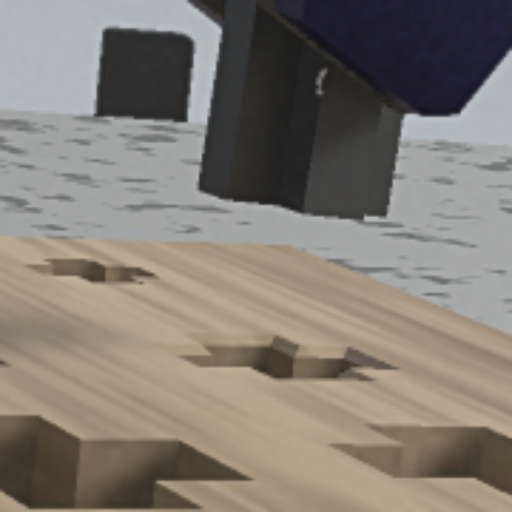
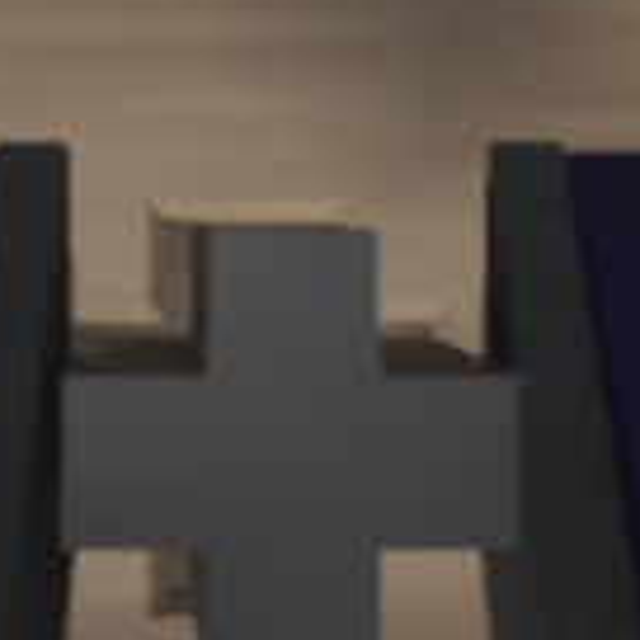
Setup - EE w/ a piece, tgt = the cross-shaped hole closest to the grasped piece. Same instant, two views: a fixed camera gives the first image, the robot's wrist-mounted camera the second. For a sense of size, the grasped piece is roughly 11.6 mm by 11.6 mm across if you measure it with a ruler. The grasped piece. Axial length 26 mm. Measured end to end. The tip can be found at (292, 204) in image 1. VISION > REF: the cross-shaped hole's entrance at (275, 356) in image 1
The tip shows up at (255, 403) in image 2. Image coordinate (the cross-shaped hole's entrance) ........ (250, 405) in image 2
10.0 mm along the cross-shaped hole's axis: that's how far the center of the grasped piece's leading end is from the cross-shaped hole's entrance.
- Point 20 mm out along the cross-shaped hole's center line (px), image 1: (310, 47)
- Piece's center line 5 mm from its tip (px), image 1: (304, 126)
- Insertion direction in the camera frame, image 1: [-0.09, 0.96, 0.26]
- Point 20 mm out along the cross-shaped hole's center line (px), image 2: (257, 400)
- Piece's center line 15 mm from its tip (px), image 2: (275, 434)
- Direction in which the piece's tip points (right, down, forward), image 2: [-0.04, 0.11, 0.99]
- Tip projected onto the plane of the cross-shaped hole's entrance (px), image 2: (252, 405)
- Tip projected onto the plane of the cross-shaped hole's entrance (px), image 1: (274, 356)
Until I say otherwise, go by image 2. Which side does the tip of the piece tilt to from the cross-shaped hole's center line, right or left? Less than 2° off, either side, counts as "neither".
neither
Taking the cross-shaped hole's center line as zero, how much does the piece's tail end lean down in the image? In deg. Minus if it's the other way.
4
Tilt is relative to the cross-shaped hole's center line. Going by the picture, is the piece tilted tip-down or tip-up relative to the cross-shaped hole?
tip-up
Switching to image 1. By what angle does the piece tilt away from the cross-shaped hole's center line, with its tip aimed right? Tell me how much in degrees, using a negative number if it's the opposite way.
-3
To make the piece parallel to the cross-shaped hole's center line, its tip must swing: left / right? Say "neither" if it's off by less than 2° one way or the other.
Right
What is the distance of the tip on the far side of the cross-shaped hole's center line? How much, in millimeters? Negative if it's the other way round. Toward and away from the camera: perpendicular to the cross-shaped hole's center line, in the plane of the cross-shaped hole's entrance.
0
